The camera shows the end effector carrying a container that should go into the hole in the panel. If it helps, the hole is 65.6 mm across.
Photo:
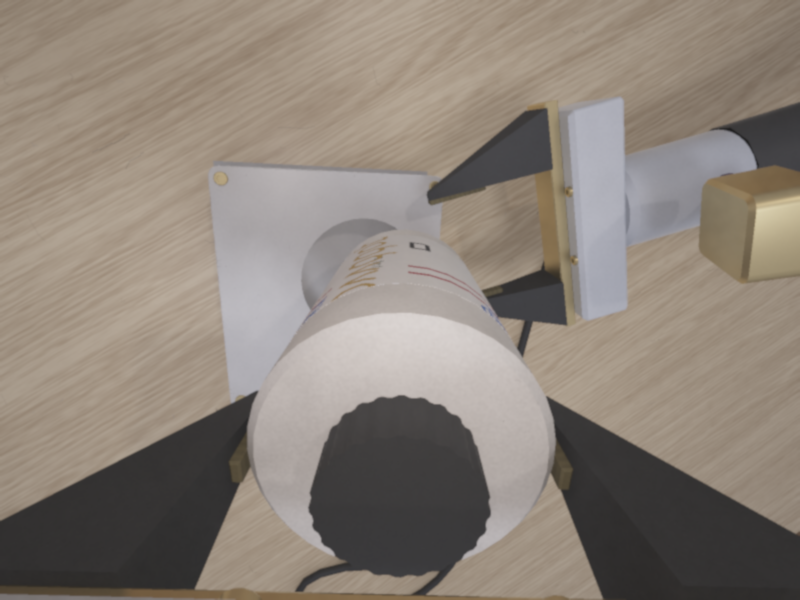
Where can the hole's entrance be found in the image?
(363, 279)
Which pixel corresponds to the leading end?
(403, 298)
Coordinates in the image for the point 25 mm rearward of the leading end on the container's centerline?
(402, 318)
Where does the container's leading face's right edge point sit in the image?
(468, 298)
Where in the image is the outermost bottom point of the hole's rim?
(365, 334)
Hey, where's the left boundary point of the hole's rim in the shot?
(301, 284)
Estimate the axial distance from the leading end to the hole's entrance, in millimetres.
37.6
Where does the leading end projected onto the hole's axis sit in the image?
(378, 301)
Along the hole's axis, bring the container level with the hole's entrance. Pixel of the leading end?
(384, 277)
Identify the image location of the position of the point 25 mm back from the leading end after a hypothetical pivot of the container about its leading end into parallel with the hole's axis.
(420, 317)
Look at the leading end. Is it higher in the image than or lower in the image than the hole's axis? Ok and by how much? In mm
0.3 mm higher
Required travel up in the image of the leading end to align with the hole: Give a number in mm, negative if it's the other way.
-0.3
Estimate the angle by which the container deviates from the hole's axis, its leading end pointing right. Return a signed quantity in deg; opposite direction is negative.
17
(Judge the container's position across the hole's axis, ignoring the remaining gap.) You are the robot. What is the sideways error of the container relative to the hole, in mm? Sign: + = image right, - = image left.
+11.6 mm
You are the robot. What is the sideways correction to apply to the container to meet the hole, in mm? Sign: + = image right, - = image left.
-11.6 mm
